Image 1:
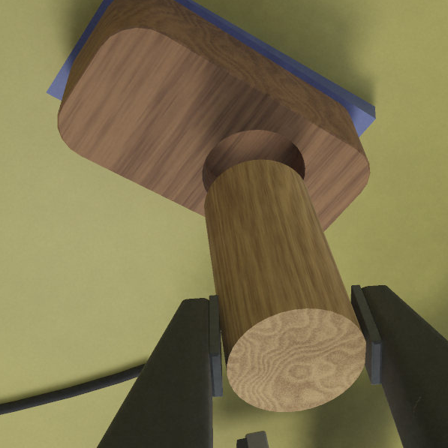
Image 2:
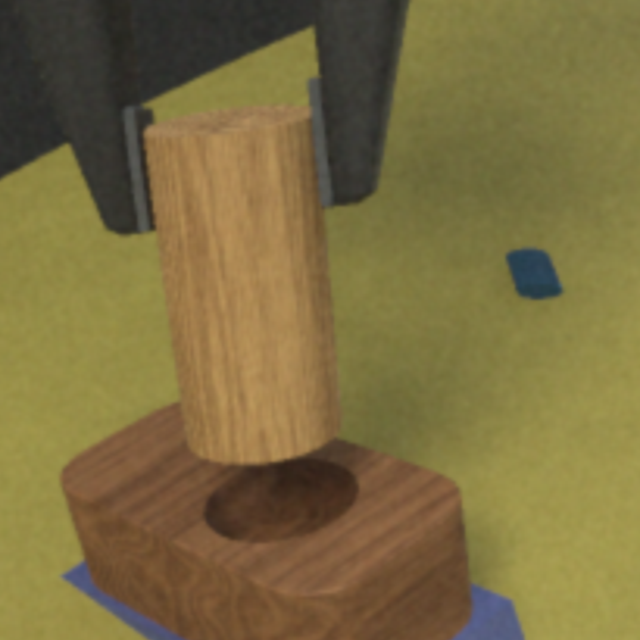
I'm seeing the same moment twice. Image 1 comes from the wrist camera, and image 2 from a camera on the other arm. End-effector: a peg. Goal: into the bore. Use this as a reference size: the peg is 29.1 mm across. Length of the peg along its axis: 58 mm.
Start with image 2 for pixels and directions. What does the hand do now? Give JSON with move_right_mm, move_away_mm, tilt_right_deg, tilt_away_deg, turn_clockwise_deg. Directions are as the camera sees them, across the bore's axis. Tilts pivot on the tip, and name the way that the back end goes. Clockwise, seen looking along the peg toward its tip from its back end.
{"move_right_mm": 0.4, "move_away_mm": -0.3, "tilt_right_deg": -4, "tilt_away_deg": -3, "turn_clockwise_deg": 0}
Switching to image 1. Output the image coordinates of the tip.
[257, 205]
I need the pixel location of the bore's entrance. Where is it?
[253, 173]
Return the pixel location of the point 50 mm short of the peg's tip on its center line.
[290, 335]
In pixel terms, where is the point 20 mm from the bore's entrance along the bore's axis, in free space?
[260, 216]
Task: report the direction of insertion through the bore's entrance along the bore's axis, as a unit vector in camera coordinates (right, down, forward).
[-0.09, -0.56, 0.83]
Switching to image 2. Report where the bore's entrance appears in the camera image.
[280, 498]
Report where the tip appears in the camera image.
[264, 429]
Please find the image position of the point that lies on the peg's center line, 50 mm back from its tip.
[234, 164]
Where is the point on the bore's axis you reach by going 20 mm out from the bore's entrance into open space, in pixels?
[262, 406]
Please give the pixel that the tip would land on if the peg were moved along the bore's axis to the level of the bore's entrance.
[278, 498]
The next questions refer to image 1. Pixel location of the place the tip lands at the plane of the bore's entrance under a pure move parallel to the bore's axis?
[252, 173]
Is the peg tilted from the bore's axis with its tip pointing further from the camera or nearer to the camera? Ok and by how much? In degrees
Further, 3°
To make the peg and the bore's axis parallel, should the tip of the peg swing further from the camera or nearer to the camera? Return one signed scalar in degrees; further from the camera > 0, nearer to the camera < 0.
-3
